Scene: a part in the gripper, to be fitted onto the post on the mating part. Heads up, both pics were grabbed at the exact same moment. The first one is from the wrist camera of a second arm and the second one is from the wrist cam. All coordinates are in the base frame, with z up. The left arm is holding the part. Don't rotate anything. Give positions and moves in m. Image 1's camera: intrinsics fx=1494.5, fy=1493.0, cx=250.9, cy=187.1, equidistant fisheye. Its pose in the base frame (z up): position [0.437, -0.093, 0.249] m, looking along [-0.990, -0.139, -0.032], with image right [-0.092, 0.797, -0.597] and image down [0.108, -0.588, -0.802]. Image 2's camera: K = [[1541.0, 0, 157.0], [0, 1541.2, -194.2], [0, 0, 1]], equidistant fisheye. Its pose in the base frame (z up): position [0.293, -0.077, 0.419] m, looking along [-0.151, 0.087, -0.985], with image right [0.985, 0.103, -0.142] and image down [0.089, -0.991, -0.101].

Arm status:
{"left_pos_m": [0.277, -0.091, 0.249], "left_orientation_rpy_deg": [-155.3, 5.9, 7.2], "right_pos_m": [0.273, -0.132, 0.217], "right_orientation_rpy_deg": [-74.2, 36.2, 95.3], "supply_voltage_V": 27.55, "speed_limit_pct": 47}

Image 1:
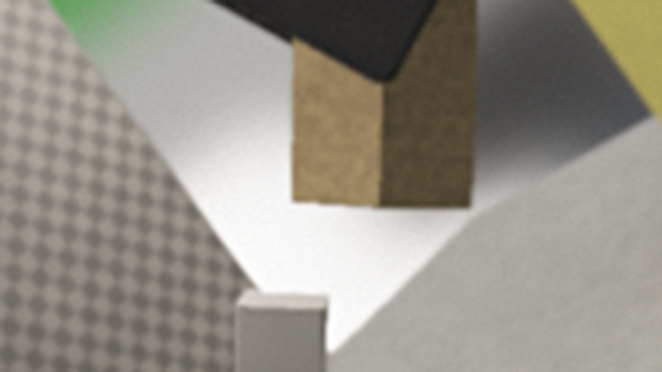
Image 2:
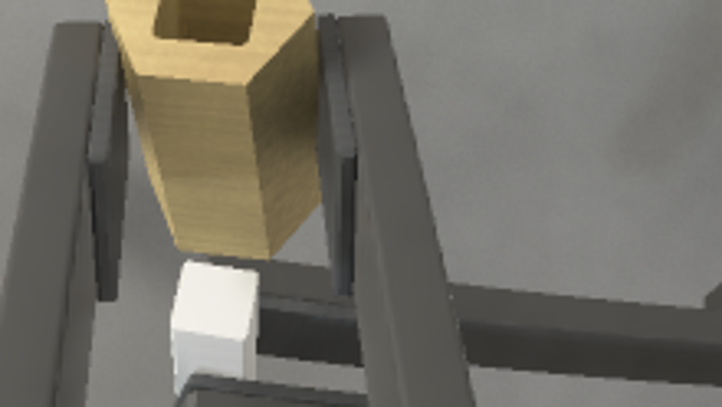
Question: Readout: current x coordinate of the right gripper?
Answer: 0.273
